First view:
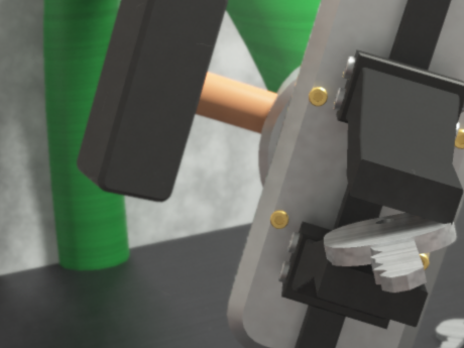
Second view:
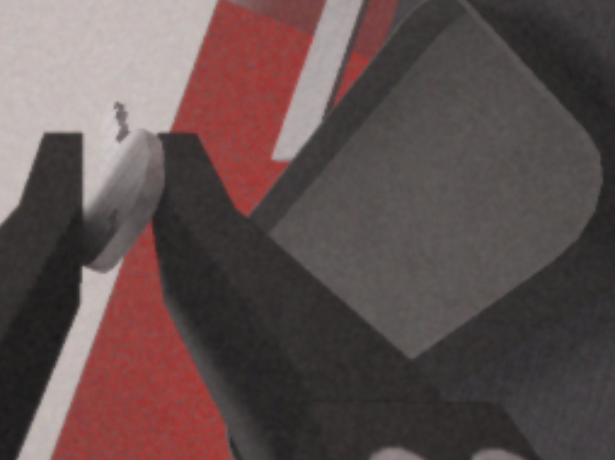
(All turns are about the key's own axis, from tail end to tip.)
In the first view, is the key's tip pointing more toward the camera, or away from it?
toward

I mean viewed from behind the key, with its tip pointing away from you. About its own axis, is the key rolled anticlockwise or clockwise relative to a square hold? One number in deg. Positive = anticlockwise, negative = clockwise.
-29

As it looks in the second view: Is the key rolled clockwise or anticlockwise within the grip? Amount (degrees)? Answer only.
clockwise, 29°
